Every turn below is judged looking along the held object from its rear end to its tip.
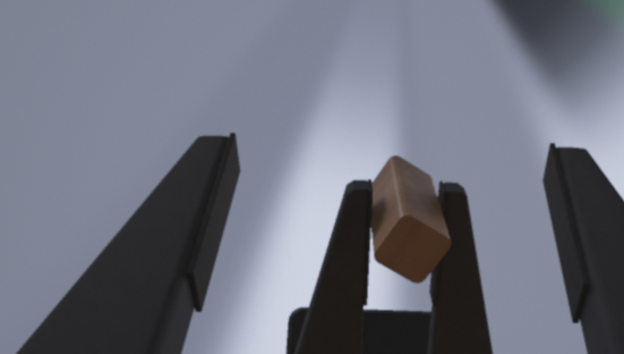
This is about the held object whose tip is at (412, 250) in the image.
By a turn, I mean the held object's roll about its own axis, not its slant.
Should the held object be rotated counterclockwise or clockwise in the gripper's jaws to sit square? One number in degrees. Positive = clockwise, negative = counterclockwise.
30.8
